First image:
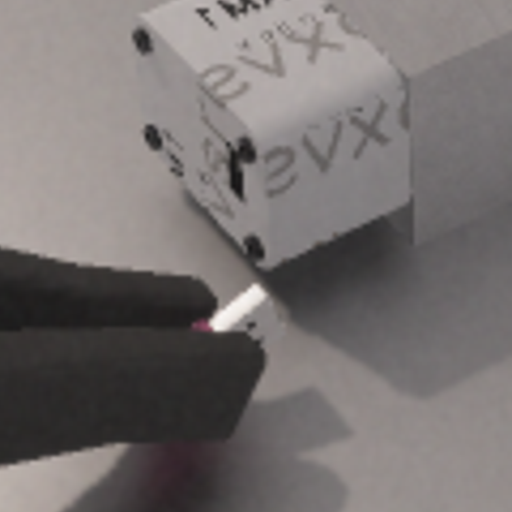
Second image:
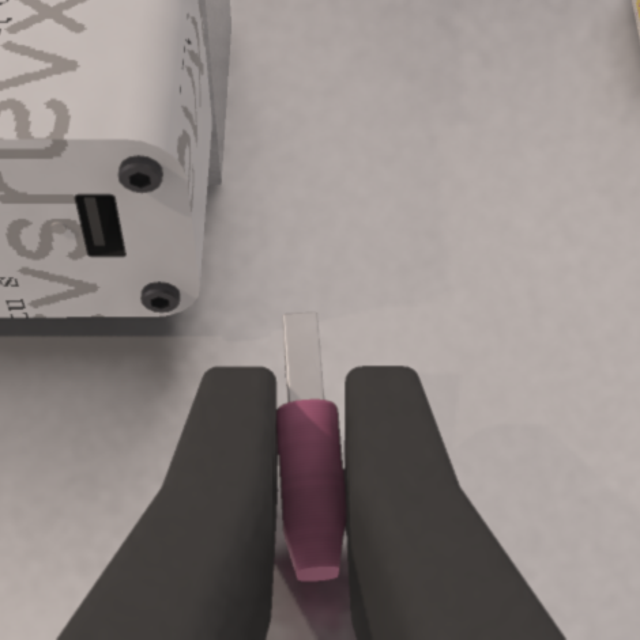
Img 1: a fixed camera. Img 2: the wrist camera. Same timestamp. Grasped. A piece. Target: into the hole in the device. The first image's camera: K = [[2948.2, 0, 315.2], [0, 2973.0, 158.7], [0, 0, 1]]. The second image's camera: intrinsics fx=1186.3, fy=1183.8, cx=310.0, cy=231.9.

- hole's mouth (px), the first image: (235, 172)
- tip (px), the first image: (271, 308)
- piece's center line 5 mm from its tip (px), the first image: (250, 324)
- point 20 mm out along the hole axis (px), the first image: (145, 213)
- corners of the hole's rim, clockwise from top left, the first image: (226, 140), (240, 155), (245, 205), (231, 190)
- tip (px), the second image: (299, 328)
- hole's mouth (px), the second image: (100, 226)
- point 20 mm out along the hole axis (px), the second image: (81, 355)
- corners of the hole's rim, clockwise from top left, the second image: (73, 193), (115, 193), (127, 257), (87, 257)
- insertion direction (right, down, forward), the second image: [0.00, -0.77, 0.64]
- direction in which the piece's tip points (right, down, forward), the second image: [-0.07, -0.90, 0.42]
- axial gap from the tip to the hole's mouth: 8.5 mm
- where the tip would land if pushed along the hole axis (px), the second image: (300, 277)
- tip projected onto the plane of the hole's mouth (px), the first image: (309, 290)
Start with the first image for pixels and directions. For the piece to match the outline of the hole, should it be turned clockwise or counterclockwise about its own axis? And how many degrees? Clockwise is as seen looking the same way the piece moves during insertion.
0.0°
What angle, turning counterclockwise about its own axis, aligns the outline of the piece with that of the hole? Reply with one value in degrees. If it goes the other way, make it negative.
0.0
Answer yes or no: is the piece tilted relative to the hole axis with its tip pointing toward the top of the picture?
yes
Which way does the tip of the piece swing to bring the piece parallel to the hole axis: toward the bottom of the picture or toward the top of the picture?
down
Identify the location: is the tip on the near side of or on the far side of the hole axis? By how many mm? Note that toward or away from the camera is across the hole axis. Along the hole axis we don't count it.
9.9 mm to the near side
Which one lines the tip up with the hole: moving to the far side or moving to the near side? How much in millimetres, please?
9.9 mm to the far side
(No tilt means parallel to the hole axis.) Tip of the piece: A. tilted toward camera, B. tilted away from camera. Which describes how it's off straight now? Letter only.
A
